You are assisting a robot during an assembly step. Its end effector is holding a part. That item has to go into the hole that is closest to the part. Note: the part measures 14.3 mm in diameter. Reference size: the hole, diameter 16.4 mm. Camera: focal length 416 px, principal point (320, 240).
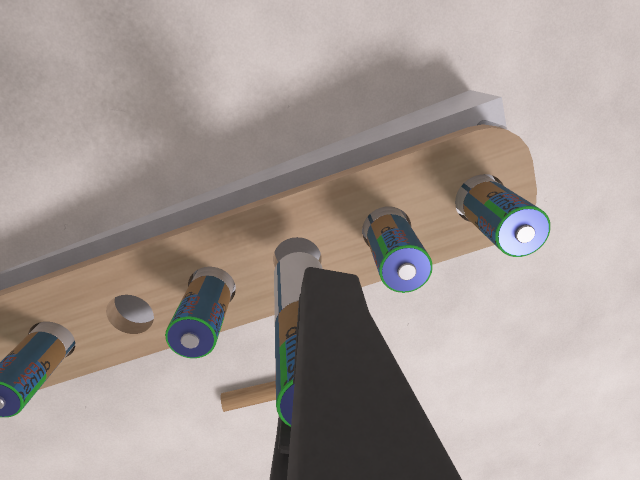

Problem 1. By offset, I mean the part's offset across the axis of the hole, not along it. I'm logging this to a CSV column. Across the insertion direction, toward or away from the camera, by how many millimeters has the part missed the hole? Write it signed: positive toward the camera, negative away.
4.7
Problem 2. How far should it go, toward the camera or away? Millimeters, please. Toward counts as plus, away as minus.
-4.7 mm
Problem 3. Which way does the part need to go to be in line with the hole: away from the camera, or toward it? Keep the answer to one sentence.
It needs to go away from the camera.
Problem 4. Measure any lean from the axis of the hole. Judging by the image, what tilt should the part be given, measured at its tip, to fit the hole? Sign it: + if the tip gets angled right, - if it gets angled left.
4°
